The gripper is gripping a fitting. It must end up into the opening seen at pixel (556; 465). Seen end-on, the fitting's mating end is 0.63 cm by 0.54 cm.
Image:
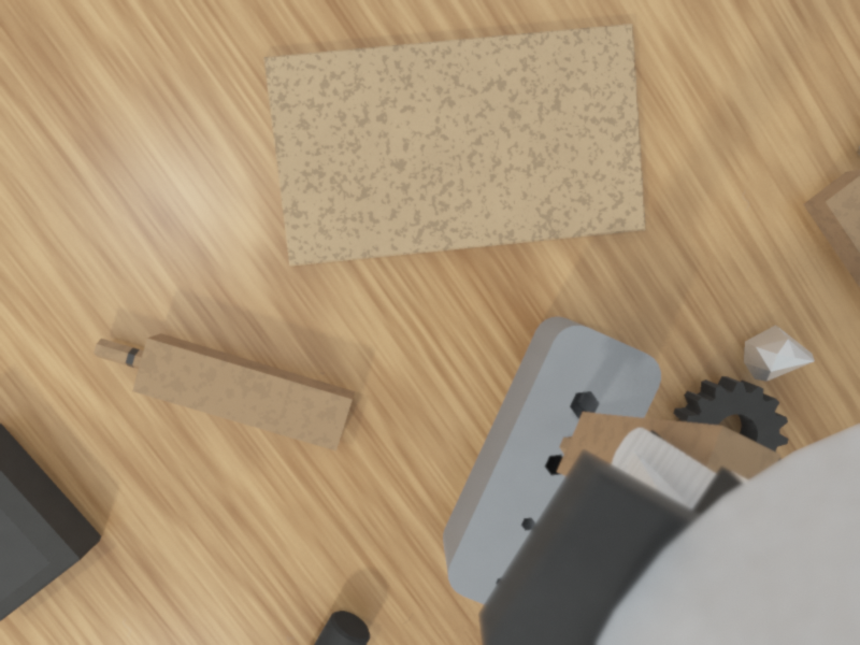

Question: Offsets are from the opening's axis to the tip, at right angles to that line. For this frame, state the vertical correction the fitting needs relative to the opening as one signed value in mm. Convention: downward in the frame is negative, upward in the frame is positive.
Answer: -7.7 mm
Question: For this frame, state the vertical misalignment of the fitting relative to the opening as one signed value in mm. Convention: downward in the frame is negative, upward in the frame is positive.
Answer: +7.7 mm
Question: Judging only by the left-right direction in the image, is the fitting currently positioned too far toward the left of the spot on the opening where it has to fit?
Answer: No
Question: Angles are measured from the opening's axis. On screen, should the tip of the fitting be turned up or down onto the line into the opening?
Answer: up
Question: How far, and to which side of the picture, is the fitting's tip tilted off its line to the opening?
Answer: 6° to the left
